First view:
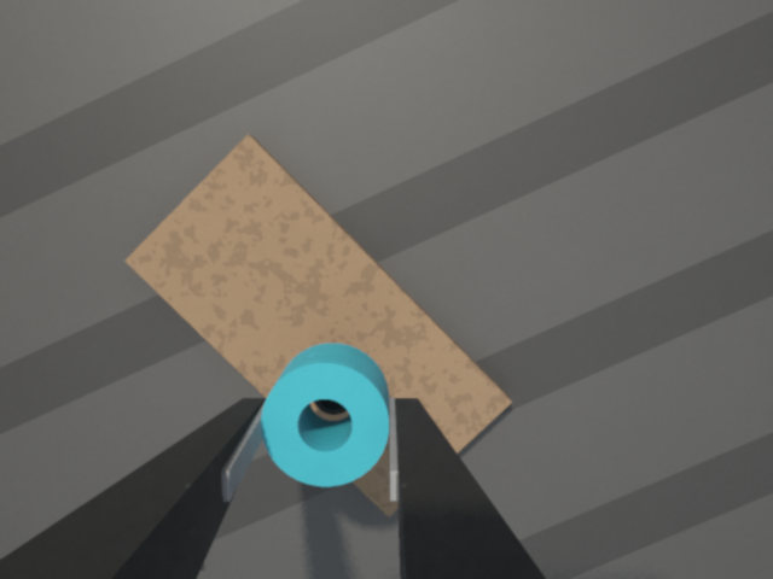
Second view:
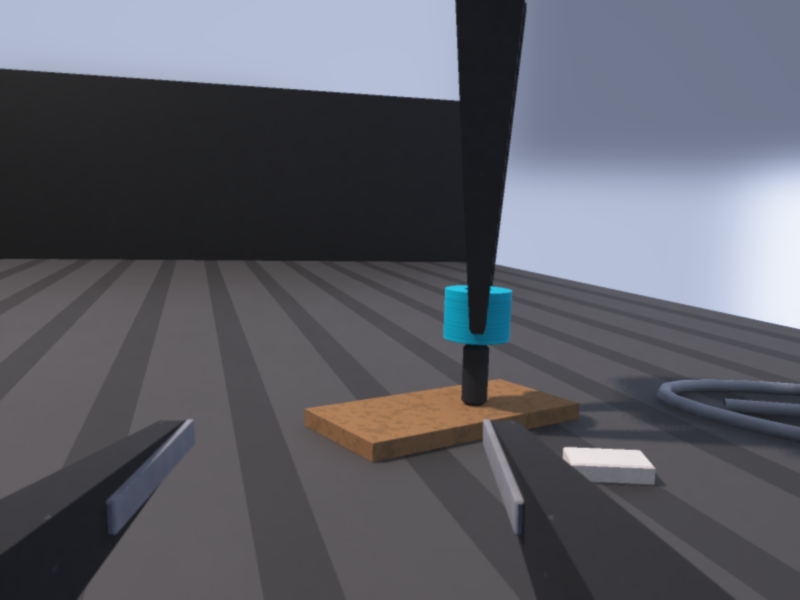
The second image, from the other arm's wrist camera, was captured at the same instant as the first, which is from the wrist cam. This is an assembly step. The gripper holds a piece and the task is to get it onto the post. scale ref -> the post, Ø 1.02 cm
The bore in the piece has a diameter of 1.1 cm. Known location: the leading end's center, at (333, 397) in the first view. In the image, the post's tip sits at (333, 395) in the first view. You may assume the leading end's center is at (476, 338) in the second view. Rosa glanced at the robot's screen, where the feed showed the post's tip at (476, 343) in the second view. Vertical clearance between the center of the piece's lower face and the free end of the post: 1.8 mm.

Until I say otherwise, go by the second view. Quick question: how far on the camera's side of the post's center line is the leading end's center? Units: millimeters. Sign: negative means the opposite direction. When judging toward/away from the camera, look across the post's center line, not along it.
-0.1

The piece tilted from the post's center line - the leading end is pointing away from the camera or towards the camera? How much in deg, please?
0°

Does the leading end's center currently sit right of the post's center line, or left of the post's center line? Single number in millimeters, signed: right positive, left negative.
-0.1
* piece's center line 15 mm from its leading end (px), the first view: (327, 418)
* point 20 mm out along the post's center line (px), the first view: (325, 423)
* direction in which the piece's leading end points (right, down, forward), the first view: [0.00, -0.13, 0.99]
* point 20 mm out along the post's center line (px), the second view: (478, 292)
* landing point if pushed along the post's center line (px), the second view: (476, 343)
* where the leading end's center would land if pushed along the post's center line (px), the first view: (333, 395)
